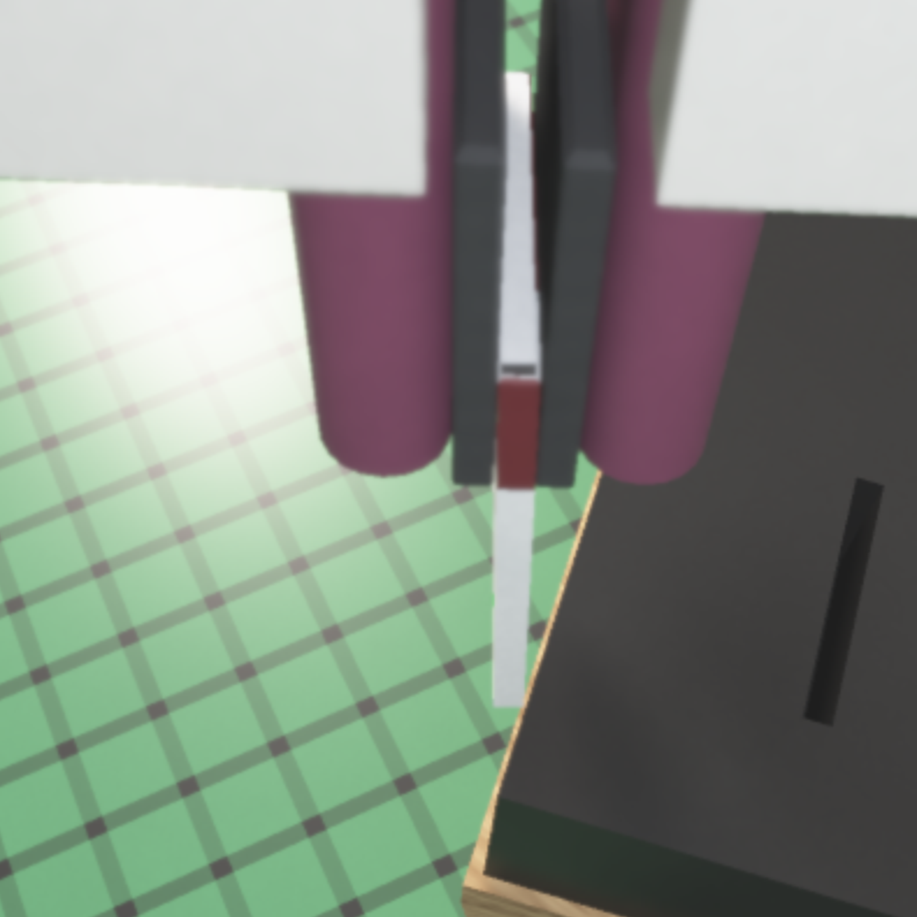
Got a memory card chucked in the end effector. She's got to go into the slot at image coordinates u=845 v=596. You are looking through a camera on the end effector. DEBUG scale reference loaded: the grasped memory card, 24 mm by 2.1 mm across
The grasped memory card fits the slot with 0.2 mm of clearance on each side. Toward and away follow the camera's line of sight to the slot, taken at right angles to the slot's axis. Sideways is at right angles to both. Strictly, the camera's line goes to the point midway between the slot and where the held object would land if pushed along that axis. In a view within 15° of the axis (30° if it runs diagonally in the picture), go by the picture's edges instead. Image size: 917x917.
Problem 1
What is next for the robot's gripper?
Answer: Tilt the memory card's rear end 5° right and 4° toward the camera, pivoting on its leading end. Roll it 17° clockwise, as seen from its rear end. Move the memory card 25.7 mm right and 13.8 mm away from the camera. Then slide it straight in.
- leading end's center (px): (507, 570)
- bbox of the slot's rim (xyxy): [802, 477, 884, 726]
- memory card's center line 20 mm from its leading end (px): (512, 376)
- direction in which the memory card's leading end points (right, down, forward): [-0.05, 0.47, 0.88]
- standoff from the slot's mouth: 7.7 mm
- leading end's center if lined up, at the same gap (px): (875, 546)
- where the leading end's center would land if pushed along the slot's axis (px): (500, 620)
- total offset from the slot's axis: 29.2 mm
